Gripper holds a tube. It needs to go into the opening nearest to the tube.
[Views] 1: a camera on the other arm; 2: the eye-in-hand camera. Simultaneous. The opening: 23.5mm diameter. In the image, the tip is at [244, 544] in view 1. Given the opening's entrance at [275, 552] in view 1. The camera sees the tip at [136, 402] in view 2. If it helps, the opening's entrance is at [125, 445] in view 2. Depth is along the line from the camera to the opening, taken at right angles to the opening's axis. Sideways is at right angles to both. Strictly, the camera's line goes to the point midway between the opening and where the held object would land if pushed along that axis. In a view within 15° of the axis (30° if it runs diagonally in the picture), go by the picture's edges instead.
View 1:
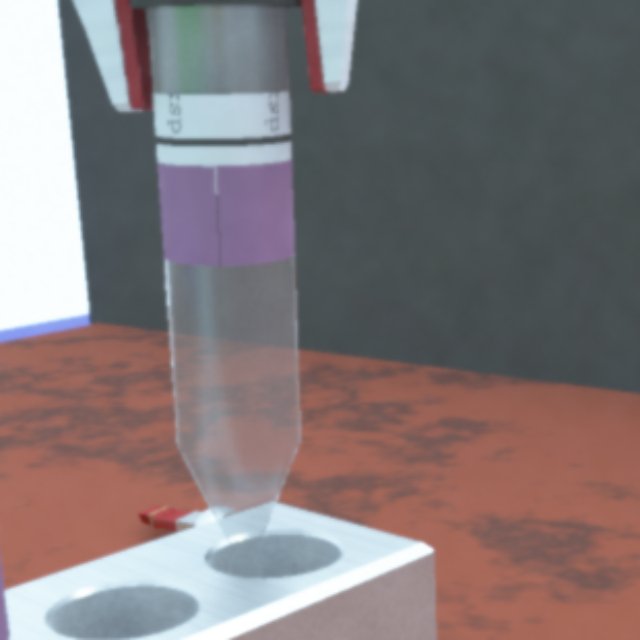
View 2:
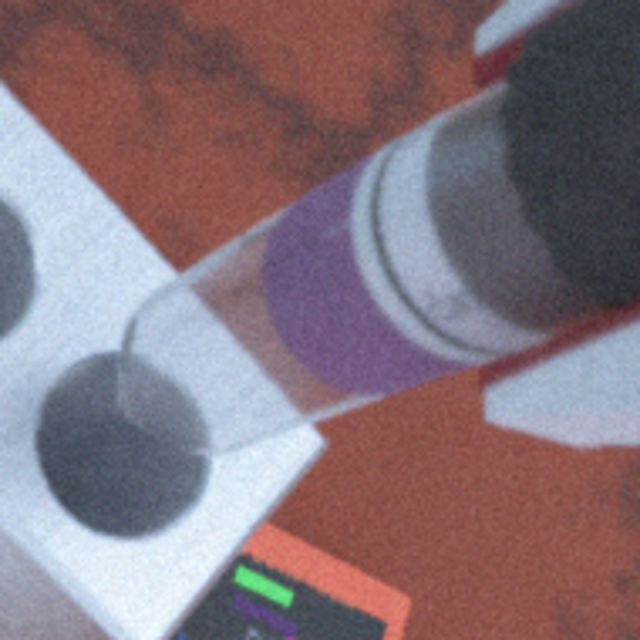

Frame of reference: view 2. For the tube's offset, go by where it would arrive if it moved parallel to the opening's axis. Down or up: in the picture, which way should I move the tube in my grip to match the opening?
down
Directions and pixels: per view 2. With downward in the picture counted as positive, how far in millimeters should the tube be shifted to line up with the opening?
+4.3 mm
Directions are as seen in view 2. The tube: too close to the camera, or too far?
Too far
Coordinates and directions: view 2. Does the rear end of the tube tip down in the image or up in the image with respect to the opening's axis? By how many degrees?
0°
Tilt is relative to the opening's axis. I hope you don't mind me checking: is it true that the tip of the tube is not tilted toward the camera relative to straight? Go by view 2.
Yes
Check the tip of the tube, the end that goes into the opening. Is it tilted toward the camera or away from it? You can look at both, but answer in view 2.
Away from it
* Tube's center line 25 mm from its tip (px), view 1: [237, 409]
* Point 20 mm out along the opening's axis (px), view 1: [268, 444]
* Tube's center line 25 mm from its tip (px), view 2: [229, 353]
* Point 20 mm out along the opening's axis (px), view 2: [203, 408]
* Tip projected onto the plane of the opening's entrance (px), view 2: [131, 404]
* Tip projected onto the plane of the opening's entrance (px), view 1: [245, 551]
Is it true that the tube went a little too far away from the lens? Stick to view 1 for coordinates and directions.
Yes
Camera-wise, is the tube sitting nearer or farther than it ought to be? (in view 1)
farther
